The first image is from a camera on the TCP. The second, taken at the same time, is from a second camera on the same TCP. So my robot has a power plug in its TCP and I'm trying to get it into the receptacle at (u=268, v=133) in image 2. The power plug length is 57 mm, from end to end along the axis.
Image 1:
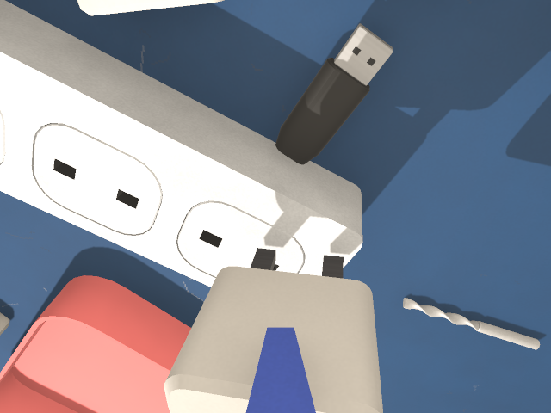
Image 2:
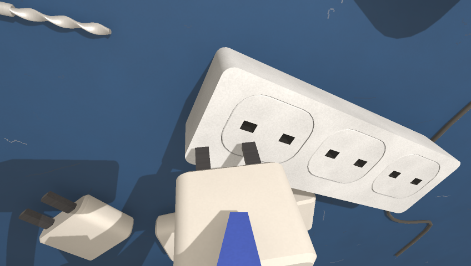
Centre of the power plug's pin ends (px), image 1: [299, 256]
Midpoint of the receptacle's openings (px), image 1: [239, 252]
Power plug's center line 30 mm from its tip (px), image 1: [286, 323]
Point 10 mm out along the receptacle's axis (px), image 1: [231, 272]
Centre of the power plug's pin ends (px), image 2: [225, 146]
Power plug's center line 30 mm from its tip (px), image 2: [234, 202]
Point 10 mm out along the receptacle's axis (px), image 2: [274, 145]
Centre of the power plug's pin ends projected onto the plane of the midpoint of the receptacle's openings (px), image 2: [224, 143]
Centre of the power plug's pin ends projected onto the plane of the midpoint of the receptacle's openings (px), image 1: [300, 251]
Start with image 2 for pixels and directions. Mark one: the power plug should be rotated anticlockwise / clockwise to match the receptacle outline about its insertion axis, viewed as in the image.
clockwise
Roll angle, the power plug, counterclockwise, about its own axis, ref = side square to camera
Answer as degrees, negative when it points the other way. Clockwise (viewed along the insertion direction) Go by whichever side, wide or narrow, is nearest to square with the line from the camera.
-5
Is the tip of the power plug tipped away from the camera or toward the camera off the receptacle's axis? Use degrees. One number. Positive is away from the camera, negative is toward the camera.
-7
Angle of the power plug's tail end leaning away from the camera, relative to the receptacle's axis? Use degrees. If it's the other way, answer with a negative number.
7
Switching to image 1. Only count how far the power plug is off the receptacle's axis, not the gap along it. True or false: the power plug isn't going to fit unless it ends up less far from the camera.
False
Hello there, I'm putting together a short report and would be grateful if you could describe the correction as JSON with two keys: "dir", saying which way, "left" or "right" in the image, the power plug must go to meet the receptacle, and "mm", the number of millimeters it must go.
{"dir": "left", "mm": 20.2}
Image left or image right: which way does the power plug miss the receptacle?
Image right
